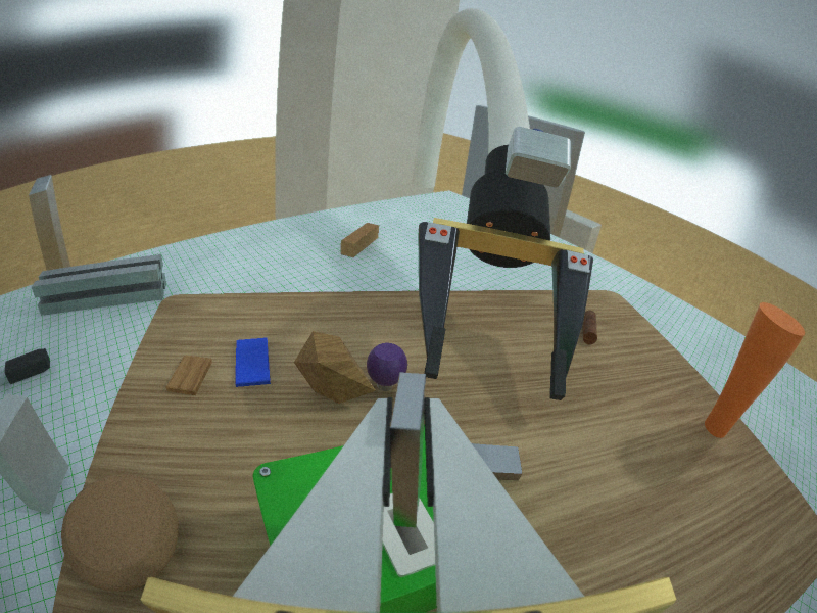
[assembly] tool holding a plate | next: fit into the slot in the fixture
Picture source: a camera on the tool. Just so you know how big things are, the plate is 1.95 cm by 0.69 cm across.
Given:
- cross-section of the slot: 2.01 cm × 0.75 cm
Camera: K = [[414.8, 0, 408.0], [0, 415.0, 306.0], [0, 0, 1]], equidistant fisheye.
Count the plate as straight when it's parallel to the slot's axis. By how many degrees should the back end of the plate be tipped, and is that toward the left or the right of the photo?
6°, toward the right.
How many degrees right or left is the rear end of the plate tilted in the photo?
6° left.
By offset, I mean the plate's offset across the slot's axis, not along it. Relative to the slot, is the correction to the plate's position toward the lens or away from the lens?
Away from the lens
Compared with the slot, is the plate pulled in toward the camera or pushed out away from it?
Pulled in
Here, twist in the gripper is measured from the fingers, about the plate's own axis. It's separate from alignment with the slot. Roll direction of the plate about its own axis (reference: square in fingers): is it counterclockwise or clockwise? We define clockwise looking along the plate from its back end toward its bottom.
clockwise
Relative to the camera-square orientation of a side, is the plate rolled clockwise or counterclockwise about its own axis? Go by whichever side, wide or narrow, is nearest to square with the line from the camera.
clockwise
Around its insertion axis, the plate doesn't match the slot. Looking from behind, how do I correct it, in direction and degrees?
Counter-clockwise by 30°
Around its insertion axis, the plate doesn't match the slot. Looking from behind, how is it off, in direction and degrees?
Clockwise by 30°
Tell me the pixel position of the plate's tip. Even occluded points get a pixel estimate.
(408, 501)
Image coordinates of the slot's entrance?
(407, 529)
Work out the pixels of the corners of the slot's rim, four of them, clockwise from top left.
(386, 510), (405, 504), (428, 547), (409, 555)
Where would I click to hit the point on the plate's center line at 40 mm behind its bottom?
(409, 419)
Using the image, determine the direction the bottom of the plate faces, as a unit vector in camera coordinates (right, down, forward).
[-0.01, 0.85, 0.52]
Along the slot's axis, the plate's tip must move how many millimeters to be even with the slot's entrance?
22 mm
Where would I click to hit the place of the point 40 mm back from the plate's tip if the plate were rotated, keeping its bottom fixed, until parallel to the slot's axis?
(425, 420)
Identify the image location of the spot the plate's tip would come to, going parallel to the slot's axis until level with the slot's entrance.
(401, 530)
